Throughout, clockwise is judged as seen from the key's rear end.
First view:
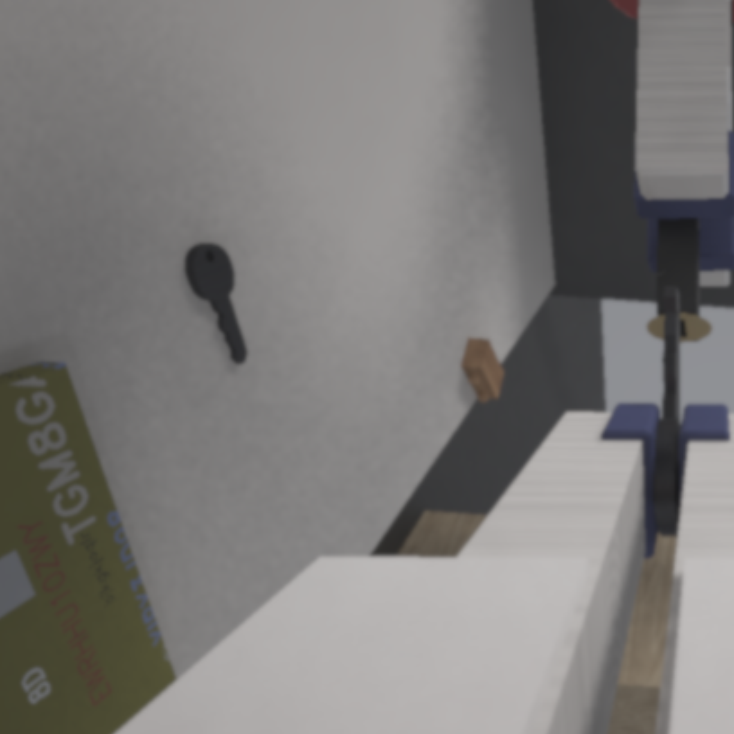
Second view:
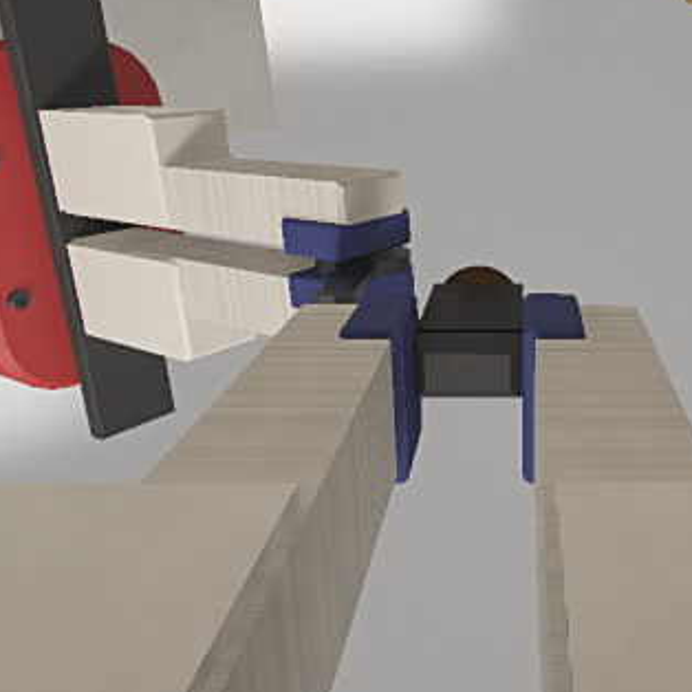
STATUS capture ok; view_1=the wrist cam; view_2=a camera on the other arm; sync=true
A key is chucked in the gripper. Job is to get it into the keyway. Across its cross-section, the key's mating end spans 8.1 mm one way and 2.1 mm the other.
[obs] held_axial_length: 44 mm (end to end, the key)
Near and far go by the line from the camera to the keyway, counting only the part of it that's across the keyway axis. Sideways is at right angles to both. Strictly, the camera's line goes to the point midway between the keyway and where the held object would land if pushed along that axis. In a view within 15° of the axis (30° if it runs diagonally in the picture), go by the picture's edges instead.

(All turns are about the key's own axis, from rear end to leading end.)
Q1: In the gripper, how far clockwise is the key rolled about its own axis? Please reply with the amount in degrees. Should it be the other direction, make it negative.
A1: -3

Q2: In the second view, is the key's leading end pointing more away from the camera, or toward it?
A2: toward
